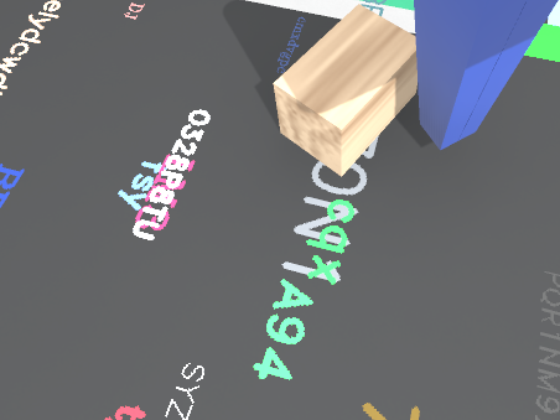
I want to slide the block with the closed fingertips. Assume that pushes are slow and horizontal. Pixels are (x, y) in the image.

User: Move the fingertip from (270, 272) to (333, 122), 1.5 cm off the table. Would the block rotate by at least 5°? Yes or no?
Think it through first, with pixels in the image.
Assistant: In the image, it goes mostly up.
The center of mass is at (350, 88). Projected to the push's height, it's at (350, 83).
The push's line passes through the center of mass.
Pushing up, through the center of mass, slides it with almost no turn.
Answer: No
